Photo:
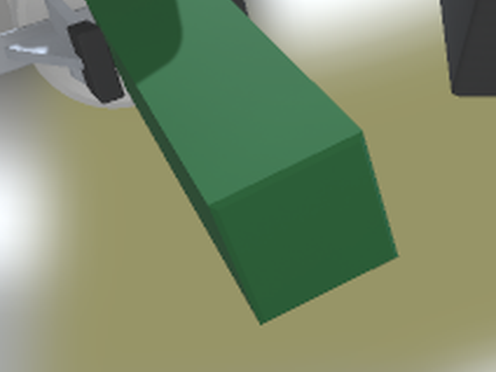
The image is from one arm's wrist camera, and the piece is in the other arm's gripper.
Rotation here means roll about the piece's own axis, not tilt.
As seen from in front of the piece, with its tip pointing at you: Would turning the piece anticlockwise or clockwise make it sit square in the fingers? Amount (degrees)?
7.3° clockwise
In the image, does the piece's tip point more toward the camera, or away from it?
toward
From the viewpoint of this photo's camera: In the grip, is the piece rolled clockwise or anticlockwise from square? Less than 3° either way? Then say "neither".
anticlockwise
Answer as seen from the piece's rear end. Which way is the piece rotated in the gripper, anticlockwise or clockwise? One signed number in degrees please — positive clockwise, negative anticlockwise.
7.3
